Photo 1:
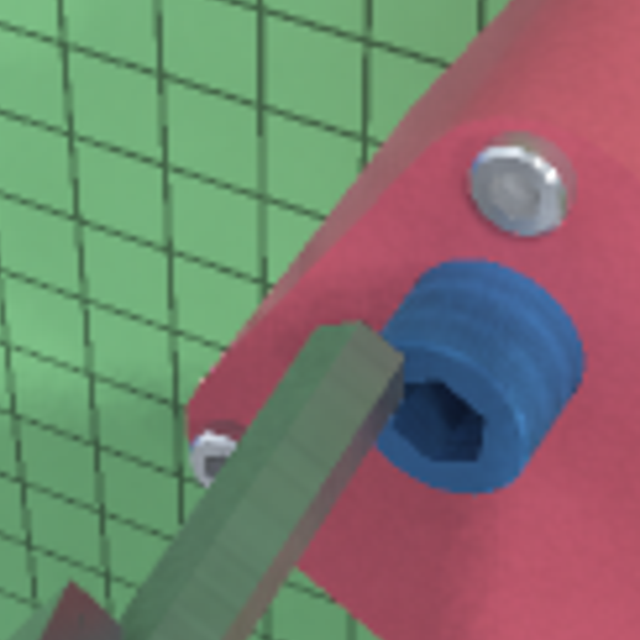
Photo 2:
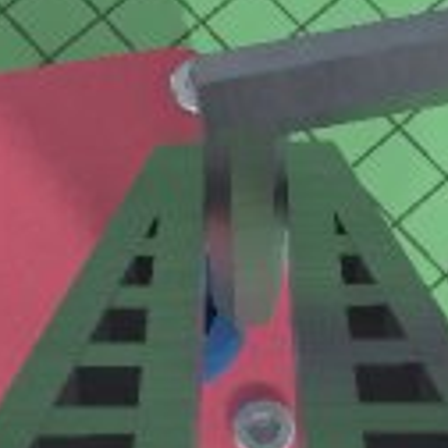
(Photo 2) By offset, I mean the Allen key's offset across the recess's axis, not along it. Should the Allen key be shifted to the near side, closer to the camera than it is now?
Yes
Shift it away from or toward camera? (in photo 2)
Toward
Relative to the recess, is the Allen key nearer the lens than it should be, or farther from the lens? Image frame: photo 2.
Farther
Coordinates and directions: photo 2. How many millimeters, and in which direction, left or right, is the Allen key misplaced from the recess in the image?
6.0 mm, right
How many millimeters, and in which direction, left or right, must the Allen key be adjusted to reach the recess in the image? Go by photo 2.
6.0 mm, left
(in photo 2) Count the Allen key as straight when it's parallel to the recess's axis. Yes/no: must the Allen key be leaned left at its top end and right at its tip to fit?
no
